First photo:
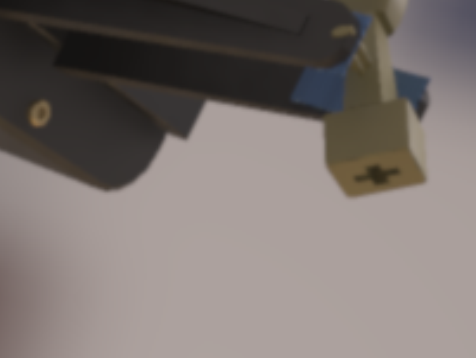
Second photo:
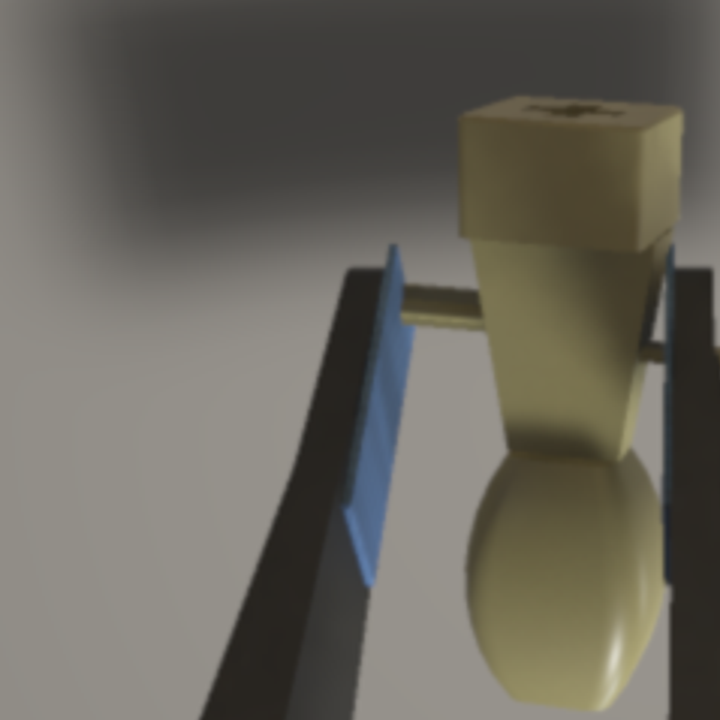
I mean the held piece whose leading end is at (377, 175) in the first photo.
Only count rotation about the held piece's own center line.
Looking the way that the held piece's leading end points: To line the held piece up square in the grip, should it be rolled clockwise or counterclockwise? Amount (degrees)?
Clockwise, 11.8 degrees
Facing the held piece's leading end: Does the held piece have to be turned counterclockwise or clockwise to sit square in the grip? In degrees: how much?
Counterclockwise, 11.8 degrees
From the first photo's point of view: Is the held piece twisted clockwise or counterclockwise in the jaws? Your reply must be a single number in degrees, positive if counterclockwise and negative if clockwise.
-11.8
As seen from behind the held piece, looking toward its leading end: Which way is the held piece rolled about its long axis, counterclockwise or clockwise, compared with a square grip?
Counterclockwise
